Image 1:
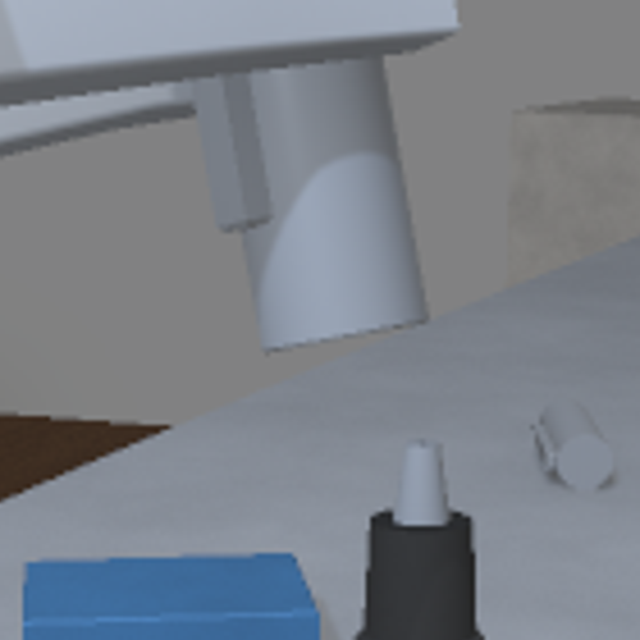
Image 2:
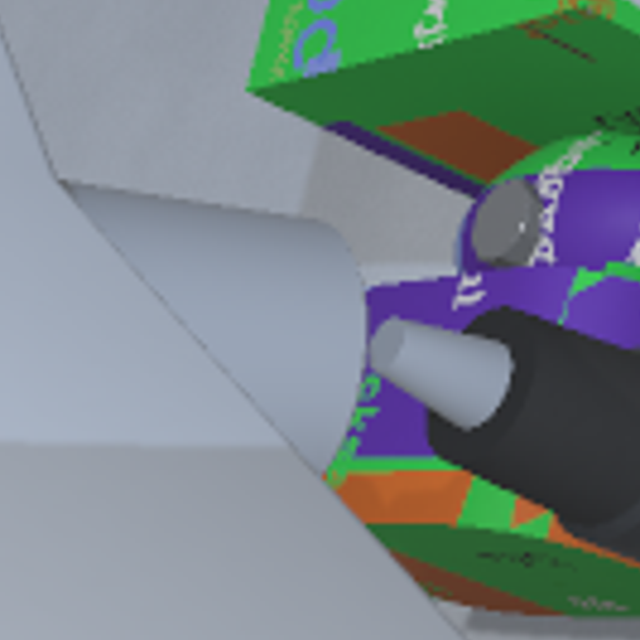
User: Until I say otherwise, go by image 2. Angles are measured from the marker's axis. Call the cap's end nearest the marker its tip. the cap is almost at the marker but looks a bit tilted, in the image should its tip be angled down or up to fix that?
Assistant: its tip should be angled down.
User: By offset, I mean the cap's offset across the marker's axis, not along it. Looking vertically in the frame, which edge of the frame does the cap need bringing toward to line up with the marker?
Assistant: The top edge
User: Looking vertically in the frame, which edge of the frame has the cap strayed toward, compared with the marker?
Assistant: The bottom edge
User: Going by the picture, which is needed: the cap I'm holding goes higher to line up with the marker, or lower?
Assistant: higher
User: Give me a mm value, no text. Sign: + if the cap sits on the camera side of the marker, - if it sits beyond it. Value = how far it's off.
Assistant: 8.1
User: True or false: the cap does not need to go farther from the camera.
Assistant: False
